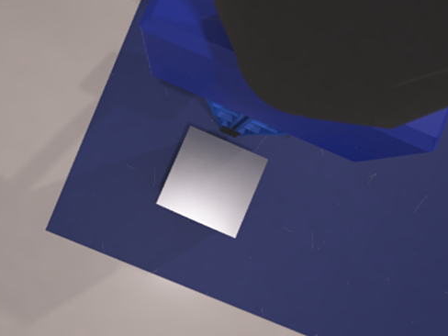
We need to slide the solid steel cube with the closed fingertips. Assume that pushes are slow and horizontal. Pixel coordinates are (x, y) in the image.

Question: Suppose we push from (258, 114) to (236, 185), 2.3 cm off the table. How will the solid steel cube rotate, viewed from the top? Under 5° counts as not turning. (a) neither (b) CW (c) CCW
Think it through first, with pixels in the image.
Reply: In the image, it goes mostly down.
The center of mass is at (208, 181).
The push's line passes right of the center of mass.
Pushing down, right of the center of mass, turns it clockwise.
Answer: b
